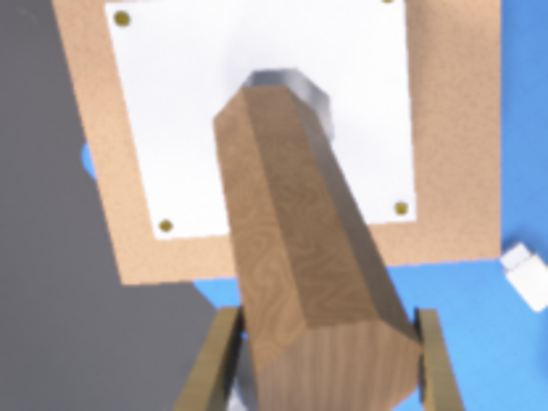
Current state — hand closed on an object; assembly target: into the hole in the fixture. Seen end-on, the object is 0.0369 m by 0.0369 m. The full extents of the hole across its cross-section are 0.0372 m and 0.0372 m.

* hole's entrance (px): (281, 121)
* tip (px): (265, 134)
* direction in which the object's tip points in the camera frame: [-0.26, -0.61, 0.75]
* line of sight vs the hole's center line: 14°
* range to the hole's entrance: 24.7 cm
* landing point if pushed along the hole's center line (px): (269, 129)
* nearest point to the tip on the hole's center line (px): (278, 125)
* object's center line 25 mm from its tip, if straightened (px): (253, 150)

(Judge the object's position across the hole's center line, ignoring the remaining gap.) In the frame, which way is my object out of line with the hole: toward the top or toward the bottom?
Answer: bottom

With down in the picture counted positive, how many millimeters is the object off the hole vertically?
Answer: 3 mm

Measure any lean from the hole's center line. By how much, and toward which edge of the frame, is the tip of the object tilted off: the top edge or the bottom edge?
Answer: 16° toward the top edge

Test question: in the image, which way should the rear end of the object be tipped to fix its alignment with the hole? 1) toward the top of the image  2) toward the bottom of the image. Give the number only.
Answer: 1

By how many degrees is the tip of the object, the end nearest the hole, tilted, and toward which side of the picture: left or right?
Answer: 16° to the left

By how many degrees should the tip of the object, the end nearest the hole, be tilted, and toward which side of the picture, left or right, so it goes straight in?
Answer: 16° to the right
